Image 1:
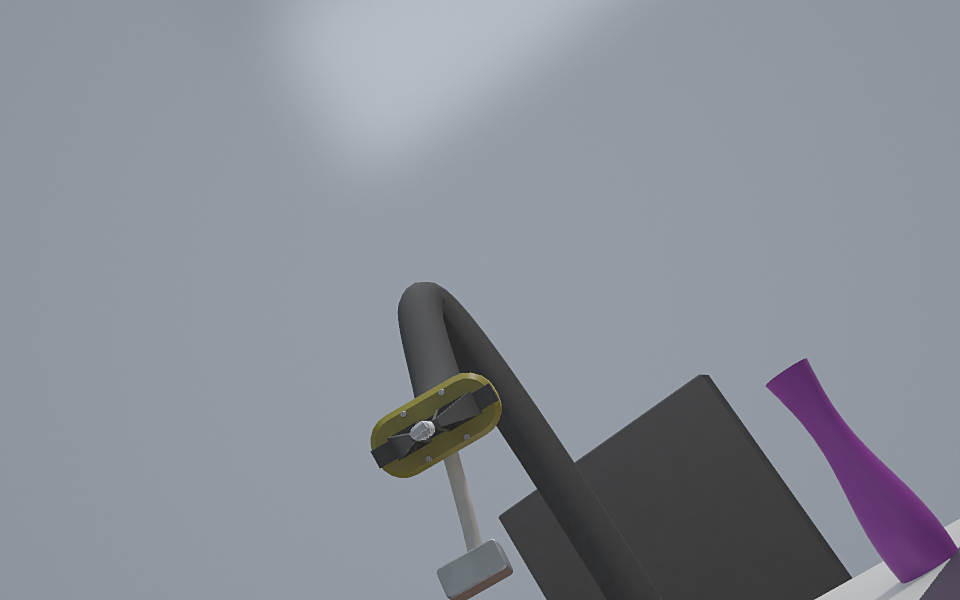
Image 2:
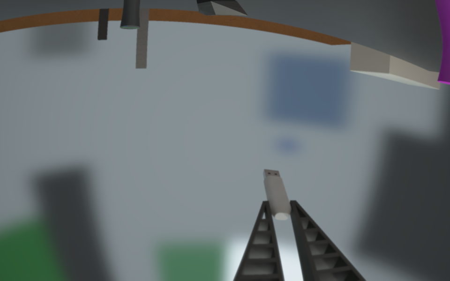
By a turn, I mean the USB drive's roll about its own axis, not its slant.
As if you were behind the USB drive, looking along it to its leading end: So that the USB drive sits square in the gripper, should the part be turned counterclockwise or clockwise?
counterclockwise

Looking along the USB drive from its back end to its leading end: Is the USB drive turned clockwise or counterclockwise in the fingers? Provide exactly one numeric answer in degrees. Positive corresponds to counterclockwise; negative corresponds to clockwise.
-9
